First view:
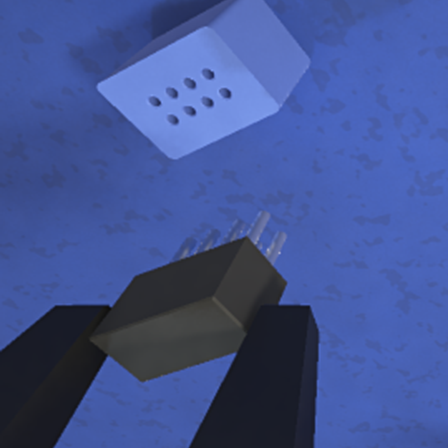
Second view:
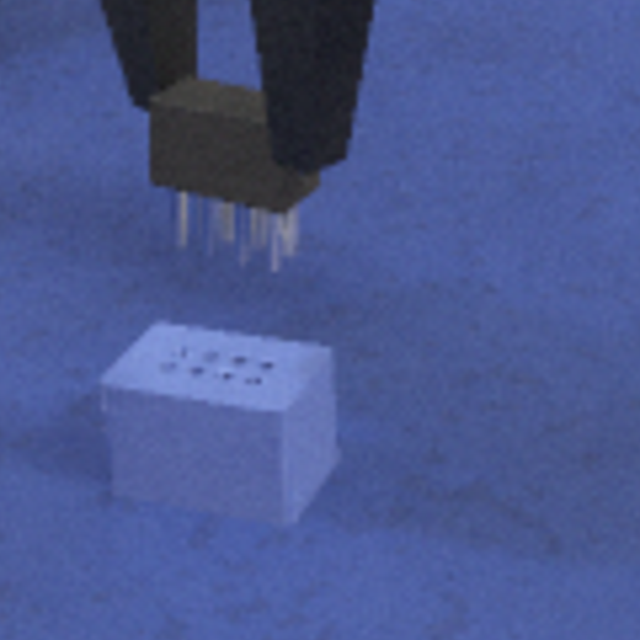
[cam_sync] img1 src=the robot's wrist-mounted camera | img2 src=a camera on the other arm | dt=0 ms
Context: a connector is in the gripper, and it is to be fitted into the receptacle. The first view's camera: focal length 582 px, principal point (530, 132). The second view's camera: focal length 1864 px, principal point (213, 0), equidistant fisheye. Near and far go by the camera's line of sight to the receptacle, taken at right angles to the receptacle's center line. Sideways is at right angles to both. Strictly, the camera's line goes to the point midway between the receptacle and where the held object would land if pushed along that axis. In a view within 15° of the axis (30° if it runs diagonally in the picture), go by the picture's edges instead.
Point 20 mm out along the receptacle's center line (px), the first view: (135, 154)
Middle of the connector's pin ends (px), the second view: (233, 249)
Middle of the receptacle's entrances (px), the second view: (216, 365)
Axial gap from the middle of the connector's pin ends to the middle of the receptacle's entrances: 31 mm
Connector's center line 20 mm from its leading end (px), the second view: (235, 118)
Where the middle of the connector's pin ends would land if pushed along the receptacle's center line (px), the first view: (295, 139)
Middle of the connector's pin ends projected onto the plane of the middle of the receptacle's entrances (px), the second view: (247, 434)
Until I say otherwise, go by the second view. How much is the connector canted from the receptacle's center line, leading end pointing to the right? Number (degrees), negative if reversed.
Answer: -5
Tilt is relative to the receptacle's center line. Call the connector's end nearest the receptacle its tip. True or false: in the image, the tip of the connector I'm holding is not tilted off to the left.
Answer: False
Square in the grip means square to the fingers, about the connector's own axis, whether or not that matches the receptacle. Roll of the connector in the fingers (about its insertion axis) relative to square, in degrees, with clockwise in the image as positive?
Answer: -21°
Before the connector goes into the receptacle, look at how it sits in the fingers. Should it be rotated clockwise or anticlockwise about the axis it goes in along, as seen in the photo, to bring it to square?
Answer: It should be rotated clockwise.
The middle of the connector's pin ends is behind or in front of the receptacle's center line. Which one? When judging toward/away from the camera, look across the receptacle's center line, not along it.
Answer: In front
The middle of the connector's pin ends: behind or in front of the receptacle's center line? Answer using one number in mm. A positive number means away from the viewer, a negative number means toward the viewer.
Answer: -22
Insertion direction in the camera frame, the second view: [0.07, 0.95, 0.30]
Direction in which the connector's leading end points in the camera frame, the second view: [-0.01, 0.95, 0.30]
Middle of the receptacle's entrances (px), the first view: (189, 98)
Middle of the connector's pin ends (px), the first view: (236, 238)
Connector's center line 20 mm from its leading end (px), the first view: (183, 328)
